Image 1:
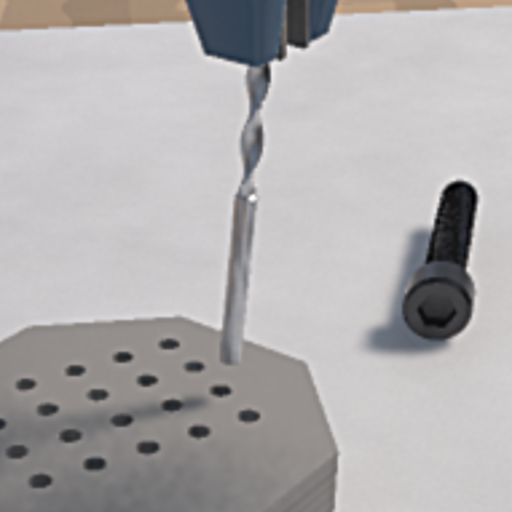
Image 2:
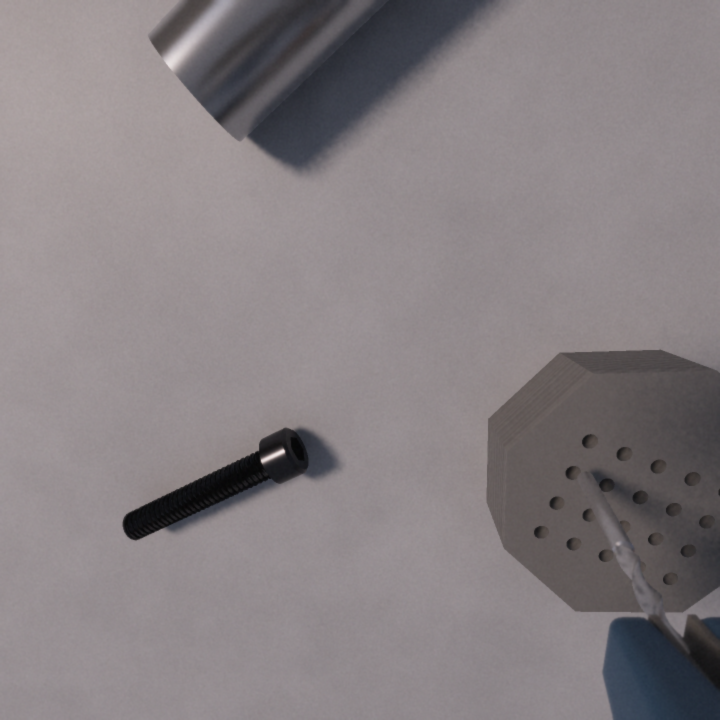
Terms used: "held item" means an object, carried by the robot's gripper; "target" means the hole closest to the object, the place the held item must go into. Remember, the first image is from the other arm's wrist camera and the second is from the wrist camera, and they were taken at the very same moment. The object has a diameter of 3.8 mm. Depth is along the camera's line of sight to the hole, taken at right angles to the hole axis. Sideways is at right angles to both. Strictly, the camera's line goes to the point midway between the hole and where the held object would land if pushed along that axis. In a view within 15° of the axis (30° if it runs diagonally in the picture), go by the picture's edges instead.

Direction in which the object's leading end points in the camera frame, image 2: [0.21, -0.24, 0.95]
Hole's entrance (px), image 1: (220, 390)
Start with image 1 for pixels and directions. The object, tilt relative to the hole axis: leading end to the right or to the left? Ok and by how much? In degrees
5° left
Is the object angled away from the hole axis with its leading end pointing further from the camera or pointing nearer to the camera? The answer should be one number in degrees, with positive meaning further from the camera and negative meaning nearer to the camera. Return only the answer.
-7
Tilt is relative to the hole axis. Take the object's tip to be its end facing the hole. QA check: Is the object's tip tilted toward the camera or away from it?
The tip is tilted 7° toward the camera.
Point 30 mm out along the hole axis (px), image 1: (220, 228)
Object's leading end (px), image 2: (585, 477)
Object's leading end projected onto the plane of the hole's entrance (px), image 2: (574, 465)
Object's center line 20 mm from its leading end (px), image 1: (241, 246)
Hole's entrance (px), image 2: (573, 472)
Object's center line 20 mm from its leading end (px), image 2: (610, 524)
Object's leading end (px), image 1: (229, 361)
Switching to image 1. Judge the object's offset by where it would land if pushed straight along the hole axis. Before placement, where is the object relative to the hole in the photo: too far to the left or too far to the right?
It's too far to the right.
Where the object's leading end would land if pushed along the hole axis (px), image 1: (229, 395)
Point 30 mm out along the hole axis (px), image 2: (631, 544)
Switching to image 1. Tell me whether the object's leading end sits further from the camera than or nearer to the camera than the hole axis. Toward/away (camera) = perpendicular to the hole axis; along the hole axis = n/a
Nearer
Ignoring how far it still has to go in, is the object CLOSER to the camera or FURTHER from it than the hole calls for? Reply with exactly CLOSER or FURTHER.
CLOSER
